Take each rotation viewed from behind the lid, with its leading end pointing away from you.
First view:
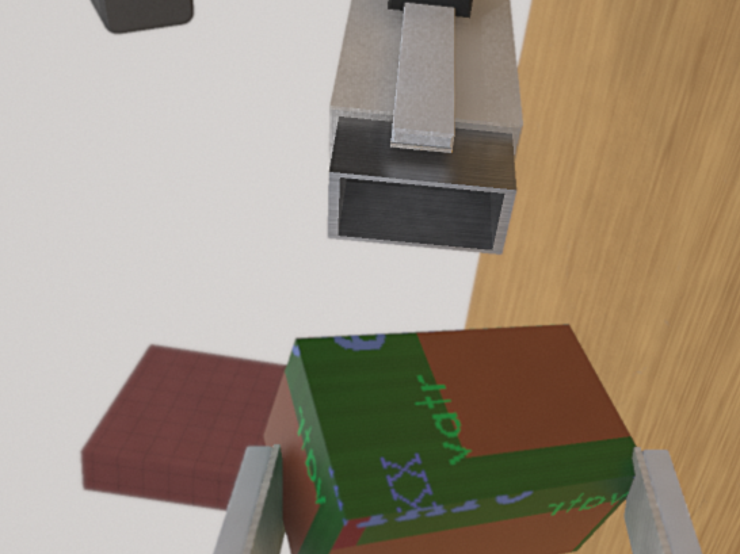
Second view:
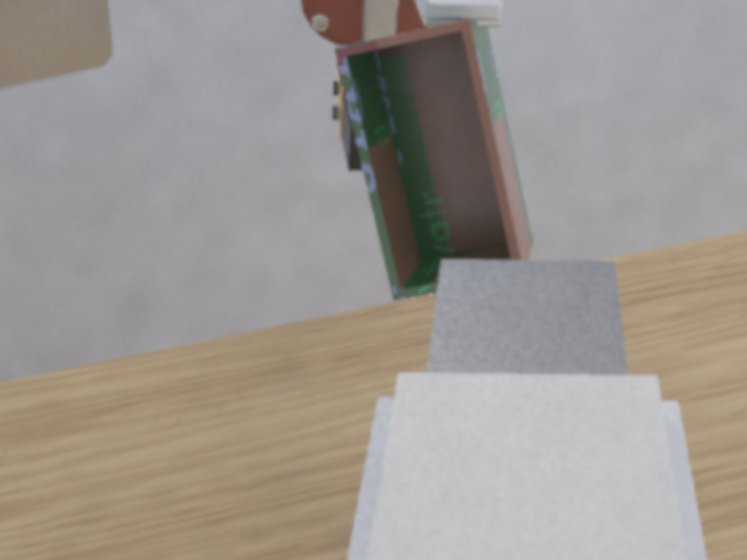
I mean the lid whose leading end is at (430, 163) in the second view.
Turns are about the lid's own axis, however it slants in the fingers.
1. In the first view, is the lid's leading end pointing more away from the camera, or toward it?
Away
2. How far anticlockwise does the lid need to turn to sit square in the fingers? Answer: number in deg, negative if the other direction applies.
21
